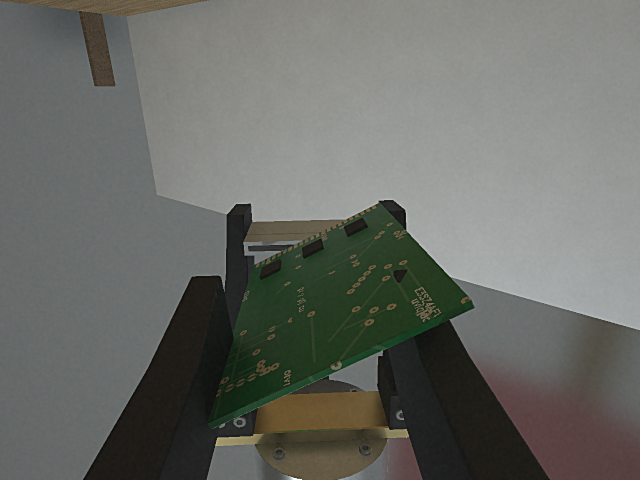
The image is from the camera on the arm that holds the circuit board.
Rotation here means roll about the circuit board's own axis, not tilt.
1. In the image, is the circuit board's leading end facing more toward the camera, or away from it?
away

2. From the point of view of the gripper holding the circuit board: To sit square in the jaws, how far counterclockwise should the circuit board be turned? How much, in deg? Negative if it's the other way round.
-25.8

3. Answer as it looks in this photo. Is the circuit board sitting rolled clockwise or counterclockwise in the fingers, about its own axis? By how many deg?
25.8° counterclockwise

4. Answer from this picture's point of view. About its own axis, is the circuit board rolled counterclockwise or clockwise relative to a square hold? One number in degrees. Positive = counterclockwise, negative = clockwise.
25.8
